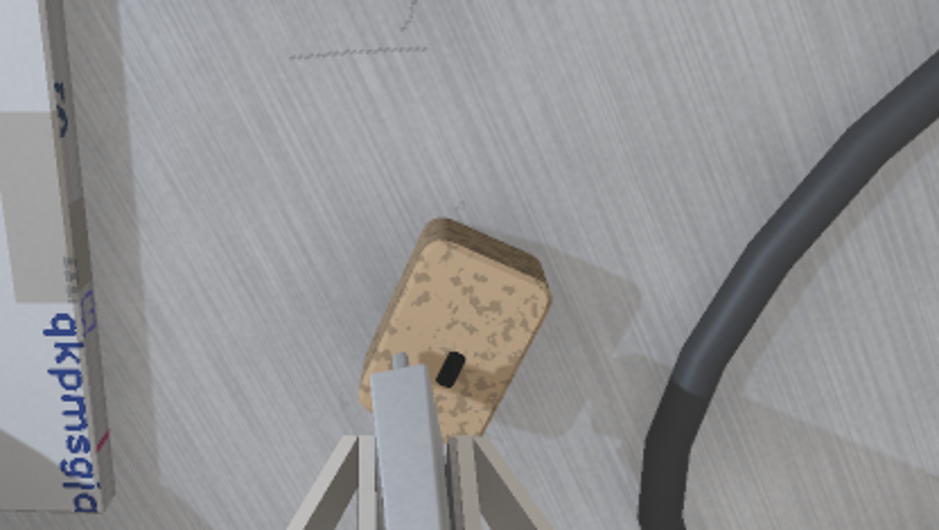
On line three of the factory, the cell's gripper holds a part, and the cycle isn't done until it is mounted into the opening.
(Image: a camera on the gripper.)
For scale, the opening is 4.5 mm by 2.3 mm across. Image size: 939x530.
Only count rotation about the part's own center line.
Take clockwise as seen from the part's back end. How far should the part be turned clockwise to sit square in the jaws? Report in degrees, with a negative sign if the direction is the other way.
13

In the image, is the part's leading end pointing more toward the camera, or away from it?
away
